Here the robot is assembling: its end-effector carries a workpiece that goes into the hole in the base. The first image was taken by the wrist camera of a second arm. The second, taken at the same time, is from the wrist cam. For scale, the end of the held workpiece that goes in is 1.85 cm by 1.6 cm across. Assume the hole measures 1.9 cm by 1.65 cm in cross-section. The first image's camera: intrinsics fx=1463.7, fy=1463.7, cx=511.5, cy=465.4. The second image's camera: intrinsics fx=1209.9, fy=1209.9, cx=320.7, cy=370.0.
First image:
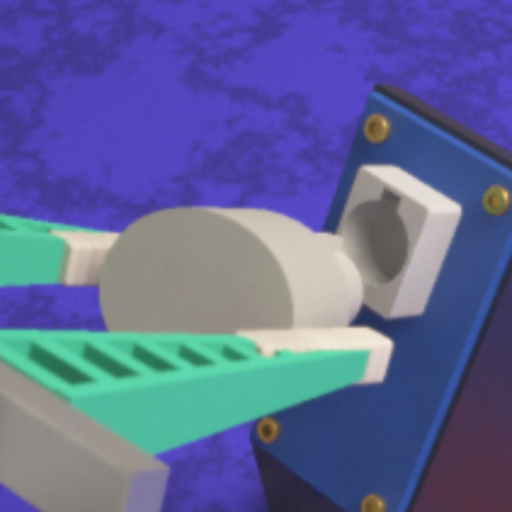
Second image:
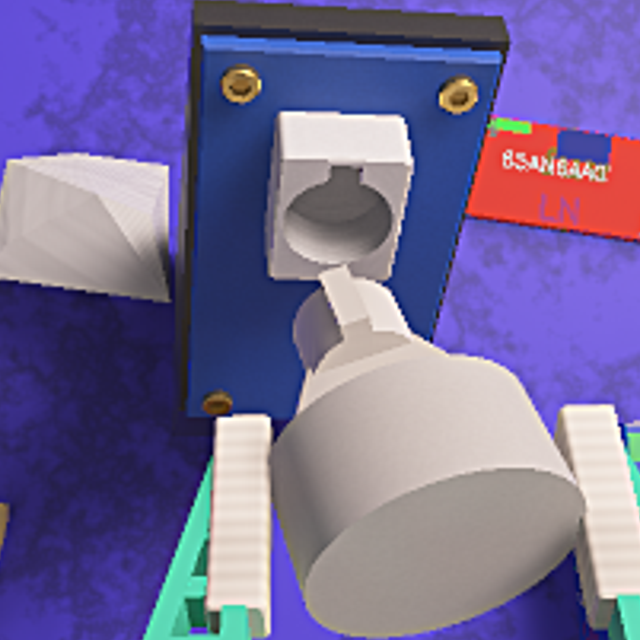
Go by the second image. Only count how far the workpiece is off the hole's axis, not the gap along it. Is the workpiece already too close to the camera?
No
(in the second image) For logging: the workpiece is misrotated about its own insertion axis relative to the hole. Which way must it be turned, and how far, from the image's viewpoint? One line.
clockwise 16.5 degrees
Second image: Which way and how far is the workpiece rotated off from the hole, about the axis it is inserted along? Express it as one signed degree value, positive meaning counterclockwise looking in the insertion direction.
+16.5°
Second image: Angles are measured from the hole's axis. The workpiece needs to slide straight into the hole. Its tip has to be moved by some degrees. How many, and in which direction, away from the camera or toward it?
4.3 degrees, toward the camera.
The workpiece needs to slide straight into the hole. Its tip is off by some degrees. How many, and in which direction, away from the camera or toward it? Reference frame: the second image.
4.3 degrees, away from the camera.
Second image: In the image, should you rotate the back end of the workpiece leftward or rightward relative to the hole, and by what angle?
Leftward, 11.6°
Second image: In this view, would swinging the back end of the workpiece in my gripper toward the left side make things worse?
No
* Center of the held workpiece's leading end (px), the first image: (326, 290)
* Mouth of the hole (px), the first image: (374, 243)
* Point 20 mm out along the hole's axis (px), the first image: (306, 246)
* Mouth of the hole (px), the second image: (337, 223)
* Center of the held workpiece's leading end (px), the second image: (343, 319)
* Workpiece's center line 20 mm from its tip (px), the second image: (384, 411)
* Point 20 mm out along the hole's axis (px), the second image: (349, 321)
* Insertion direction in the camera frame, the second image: [-0.07, -0.75, 0.66]
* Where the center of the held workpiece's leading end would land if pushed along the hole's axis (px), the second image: (337, 267)
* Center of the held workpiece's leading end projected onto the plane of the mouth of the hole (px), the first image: (362, 286)
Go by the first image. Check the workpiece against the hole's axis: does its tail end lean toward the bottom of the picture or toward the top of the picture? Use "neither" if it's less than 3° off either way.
neither
